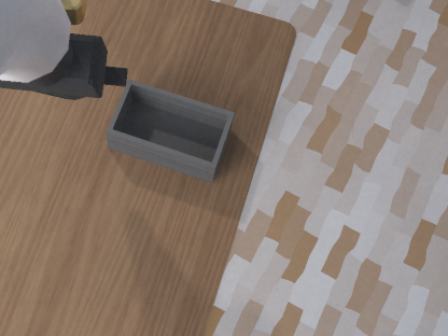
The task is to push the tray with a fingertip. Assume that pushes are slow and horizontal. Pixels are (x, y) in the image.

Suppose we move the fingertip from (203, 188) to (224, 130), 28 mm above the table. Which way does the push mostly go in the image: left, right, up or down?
up

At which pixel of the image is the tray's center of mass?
(170, 132)

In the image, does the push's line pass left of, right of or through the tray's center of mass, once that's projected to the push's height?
Right of it

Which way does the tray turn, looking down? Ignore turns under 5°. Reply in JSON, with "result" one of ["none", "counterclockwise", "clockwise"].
{"result": "counterclockwise"}
